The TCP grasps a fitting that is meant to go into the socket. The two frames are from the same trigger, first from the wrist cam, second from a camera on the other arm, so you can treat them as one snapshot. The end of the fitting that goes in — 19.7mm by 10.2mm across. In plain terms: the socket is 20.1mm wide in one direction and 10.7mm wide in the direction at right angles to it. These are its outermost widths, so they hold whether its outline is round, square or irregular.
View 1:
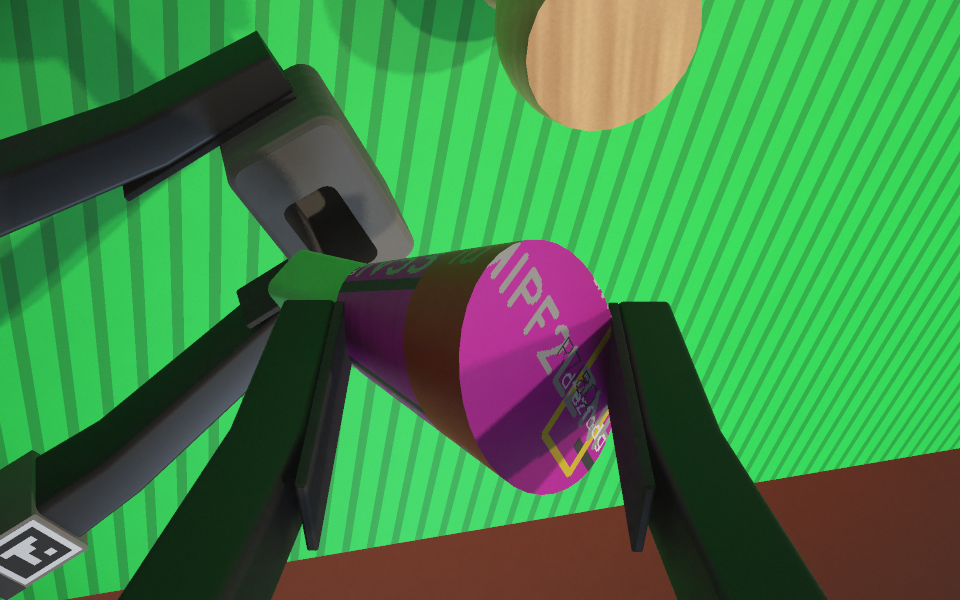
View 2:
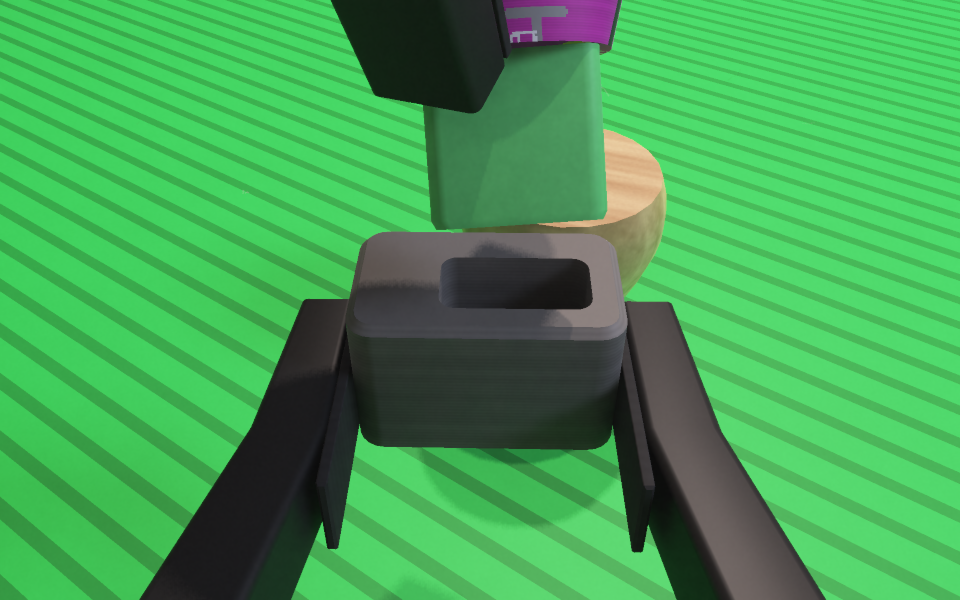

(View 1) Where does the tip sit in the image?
[312, 304]
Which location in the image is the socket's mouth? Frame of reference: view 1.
[332, 234]
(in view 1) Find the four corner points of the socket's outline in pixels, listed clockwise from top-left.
[279, 211], [331, 181], [381, 255], [334, 282]
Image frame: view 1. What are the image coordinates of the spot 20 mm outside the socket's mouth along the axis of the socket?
[356, 300]
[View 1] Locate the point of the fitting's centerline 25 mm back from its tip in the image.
[410, 332]
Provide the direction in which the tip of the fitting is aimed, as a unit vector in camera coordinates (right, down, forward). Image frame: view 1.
[-0.73, -0.17, 0.66]
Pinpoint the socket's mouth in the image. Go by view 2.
[515, 282]
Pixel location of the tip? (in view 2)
[519, 224]
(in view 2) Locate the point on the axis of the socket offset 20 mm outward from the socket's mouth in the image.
[519, 151]
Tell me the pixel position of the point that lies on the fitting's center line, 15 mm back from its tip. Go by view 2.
[511, 91]
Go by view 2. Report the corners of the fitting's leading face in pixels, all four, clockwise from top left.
[434, 230], [443, 228], [597, 218], [605, 219]
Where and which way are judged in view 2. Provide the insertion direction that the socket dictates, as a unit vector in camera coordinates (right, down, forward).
[0.00, 0.76, 0.65]
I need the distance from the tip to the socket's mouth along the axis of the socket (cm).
1.5 cm
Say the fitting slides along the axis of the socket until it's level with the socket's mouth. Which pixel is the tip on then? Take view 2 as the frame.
[516, 320]
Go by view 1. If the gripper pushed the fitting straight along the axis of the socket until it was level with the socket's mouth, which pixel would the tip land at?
[297, 254]
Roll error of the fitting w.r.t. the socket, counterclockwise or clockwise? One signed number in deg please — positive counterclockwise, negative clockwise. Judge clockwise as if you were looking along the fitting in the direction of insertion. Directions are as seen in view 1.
-1
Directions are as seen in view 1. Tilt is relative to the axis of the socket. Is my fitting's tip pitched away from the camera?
Yes.
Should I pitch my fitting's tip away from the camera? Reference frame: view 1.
No.
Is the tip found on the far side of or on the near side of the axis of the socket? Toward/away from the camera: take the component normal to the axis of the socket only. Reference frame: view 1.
far side
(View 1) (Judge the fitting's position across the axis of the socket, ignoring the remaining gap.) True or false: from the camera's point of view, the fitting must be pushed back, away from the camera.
False
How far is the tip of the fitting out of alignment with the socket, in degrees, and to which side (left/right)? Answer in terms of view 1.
32 degrees, left
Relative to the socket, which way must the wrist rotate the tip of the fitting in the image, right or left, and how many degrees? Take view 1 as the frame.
Right, 32 degrees
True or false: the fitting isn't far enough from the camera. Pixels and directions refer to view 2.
True
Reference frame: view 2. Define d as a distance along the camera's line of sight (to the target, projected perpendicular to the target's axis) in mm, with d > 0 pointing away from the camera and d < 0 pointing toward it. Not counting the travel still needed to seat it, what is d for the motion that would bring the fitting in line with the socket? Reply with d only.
8
